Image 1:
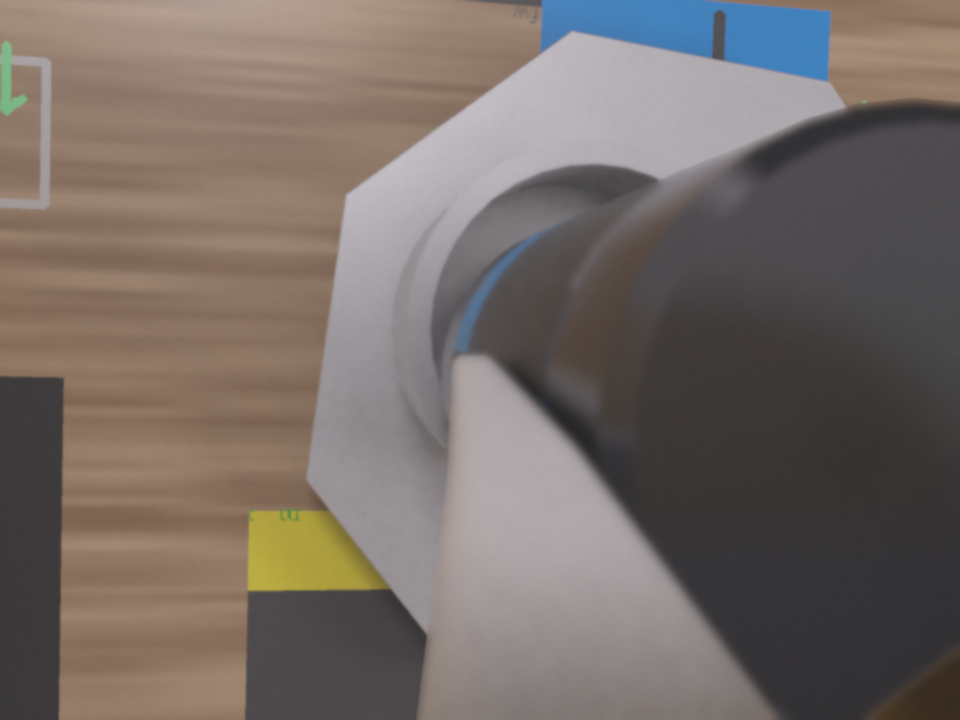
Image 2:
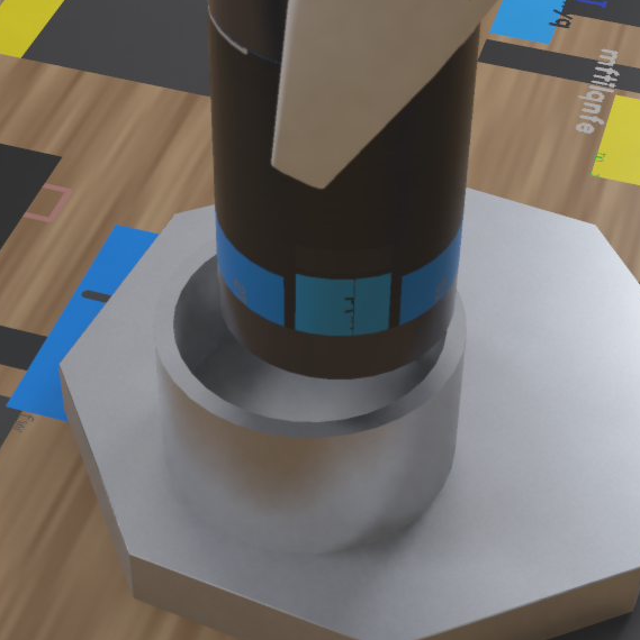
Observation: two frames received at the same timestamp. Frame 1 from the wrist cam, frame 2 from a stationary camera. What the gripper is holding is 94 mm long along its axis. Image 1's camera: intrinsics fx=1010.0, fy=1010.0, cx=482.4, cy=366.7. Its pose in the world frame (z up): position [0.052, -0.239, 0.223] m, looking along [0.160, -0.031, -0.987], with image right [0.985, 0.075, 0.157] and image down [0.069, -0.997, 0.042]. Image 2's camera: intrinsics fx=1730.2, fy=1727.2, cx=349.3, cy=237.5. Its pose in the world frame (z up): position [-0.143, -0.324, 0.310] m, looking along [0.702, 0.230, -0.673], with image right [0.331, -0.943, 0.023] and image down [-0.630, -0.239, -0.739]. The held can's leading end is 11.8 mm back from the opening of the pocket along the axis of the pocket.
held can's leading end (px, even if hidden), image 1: x=587, y=373
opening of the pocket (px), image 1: x=595, y=330
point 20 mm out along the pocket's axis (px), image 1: x=629, y=331
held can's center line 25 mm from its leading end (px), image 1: x=634, y=382
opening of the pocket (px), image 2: x=310, y=319
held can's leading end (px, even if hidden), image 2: x=337, y=300
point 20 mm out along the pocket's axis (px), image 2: x=311, y=249
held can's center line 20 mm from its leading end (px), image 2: x=339, y=226
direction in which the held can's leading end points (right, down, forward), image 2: [-0.02, 0.74, 0.67]
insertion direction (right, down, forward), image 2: [-0.02, 0.74, 0.67]
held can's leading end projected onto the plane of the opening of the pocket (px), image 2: x=336, y=340
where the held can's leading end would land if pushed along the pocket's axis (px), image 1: x=569, y=370
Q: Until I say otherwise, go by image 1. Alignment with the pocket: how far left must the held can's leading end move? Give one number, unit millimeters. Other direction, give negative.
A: -4.5
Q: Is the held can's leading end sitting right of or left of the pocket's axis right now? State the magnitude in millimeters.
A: left, 4.5 mm
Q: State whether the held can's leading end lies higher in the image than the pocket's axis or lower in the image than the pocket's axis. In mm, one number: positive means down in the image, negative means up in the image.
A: 6.8
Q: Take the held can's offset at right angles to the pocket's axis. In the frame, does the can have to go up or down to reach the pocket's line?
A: It has to go up in the frame.
